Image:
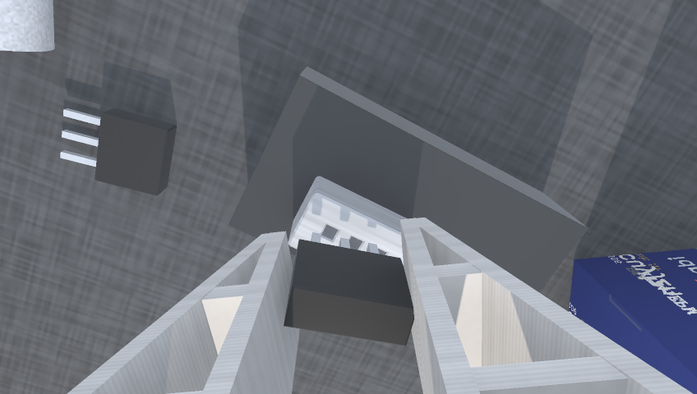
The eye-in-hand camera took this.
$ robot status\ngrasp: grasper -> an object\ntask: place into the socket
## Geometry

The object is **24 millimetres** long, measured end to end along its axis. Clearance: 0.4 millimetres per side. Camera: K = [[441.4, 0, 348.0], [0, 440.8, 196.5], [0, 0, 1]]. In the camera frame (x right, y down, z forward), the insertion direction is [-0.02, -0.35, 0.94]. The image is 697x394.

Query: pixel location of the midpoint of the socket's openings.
(354, 244)

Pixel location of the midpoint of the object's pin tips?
(343, 242)

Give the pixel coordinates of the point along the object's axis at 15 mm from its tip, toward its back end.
(347, 283)

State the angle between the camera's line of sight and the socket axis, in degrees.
27

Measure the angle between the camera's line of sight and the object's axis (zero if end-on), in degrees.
24

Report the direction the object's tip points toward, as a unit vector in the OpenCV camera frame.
[-0.05, -0.31, 0.95]

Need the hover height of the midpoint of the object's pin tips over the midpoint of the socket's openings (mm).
2

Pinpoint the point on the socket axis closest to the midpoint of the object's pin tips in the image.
(354, 249)

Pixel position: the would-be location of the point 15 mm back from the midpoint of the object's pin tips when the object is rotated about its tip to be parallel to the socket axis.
(345, 288)

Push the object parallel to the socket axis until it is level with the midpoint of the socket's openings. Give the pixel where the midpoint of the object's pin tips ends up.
(343, 236)

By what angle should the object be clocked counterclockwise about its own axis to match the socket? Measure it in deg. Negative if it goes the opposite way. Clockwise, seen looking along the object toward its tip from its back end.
-15

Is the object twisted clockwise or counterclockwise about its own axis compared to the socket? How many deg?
15 degrees counterclockwise

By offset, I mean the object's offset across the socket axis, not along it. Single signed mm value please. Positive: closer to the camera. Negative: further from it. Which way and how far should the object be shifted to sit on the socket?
-2

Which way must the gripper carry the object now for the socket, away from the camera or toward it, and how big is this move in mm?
Away from the camera, 2 mm.

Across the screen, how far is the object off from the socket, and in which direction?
2 mm to the left

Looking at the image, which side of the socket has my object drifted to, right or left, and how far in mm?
Left, 2 mm

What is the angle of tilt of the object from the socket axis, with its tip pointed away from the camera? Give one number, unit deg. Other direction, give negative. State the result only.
+3

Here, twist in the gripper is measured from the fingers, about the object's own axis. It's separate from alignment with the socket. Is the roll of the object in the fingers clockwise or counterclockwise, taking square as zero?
Clockwise

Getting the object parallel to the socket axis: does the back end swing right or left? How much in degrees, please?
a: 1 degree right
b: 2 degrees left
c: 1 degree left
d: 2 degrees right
b

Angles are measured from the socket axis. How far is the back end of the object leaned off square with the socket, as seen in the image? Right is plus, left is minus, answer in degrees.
2°
